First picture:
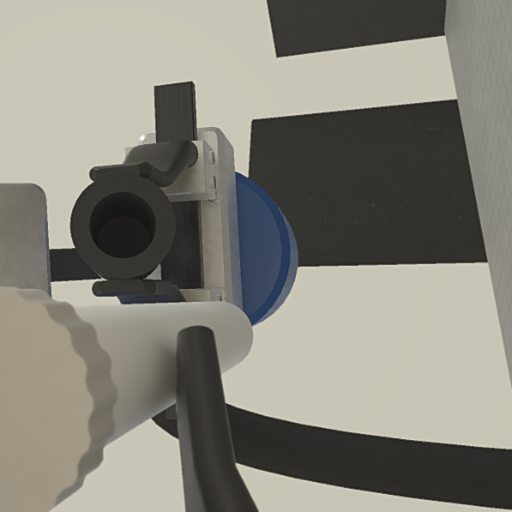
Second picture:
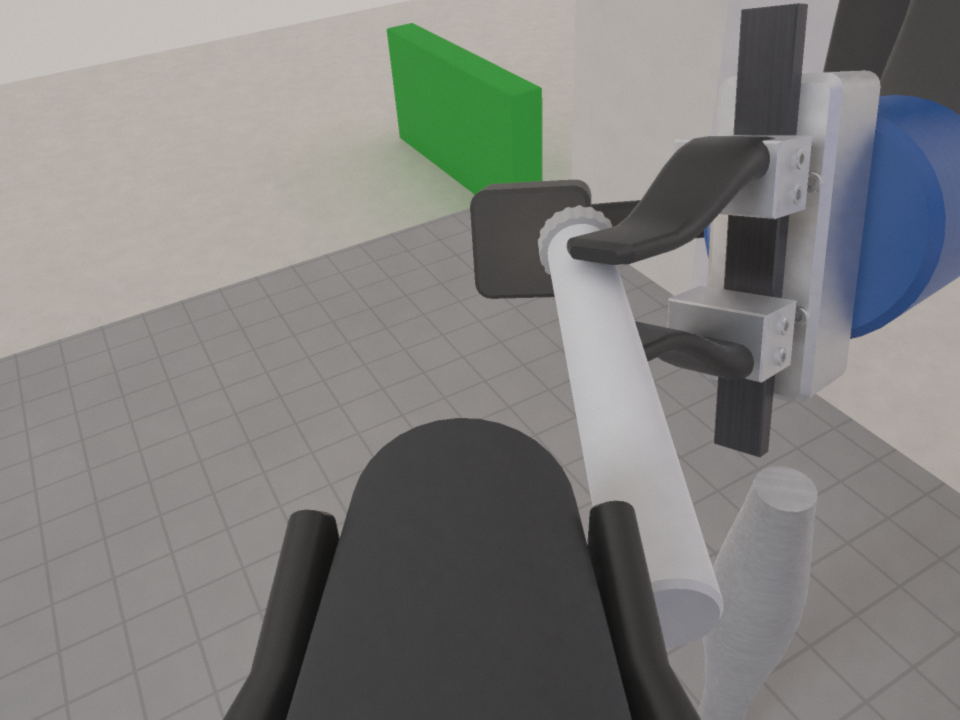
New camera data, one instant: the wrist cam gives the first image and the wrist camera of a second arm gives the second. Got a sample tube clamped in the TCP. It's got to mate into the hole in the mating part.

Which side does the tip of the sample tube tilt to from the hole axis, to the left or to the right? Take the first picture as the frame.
Right
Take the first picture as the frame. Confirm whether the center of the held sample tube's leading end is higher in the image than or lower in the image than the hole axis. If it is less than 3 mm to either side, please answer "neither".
Lower
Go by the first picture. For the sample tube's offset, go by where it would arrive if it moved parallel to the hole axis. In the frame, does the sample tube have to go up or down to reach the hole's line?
It has to go up in the frame.
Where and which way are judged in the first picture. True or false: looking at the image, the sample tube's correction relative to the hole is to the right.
False
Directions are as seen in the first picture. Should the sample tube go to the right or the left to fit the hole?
It should go to the left.
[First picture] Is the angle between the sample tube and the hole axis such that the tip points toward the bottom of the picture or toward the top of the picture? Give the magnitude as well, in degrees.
1° up
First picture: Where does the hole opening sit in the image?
(122, 224)
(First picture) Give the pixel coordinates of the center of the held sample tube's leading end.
(220, 334)
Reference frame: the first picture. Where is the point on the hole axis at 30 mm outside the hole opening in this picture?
(121, 206)
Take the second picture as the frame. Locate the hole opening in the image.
(463, 522)
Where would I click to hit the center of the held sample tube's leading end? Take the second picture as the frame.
(669, 619)
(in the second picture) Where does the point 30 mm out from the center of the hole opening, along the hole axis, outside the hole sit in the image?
(465, 413)
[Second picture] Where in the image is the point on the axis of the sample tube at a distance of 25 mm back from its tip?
(634, 477)
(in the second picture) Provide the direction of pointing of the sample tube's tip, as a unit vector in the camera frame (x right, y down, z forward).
[0.01, 0.60, -0.80]
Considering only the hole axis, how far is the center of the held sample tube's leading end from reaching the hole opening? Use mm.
8.7 mm
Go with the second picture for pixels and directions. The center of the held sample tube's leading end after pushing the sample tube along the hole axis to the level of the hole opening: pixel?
(687, 666)
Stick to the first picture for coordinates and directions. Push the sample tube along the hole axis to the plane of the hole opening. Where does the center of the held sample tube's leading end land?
(215, 332)
